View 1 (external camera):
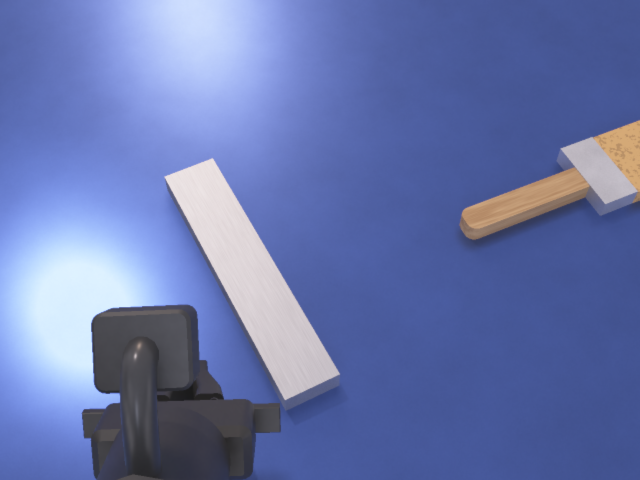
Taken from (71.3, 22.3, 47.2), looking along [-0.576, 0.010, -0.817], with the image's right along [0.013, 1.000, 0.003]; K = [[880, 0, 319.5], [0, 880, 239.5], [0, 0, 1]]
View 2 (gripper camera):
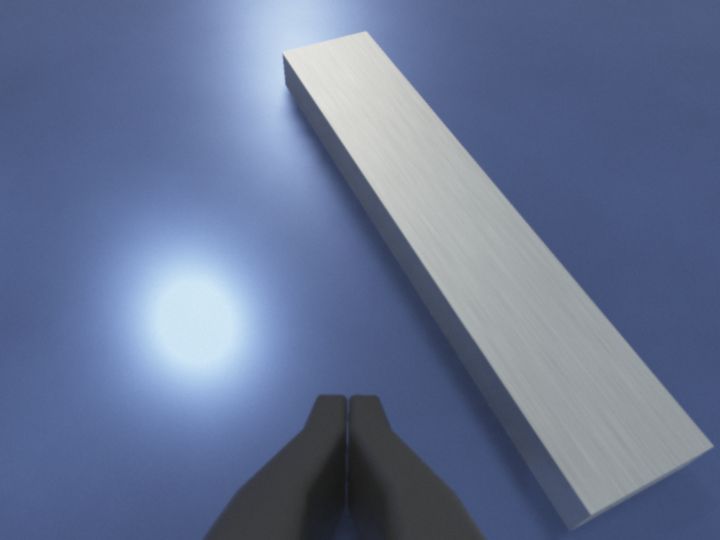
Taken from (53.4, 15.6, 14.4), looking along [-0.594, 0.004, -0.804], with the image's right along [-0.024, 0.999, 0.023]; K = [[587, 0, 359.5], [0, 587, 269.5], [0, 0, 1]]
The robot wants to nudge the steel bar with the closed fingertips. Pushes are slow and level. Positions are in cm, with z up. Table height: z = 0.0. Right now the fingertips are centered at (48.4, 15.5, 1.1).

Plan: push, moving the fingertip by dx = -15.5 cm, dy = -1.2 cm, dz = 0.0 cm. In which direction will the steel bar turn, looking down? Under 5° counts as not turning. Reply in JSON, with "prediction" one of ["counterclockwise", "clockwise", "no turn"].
{"prediction": "clockwise"}

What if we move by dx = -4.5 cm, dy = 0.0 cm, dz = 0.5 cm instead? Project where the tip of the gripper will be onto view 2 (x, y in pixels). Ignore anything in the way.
(353, 268)

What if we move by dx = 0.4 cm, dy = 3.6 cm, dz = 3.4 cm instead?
(544, 397)

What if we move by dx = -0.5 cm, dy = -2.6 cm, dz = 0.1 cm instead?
(237, 411)

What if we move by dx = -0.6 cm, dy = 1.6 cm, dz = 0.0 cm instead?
(413, 414)
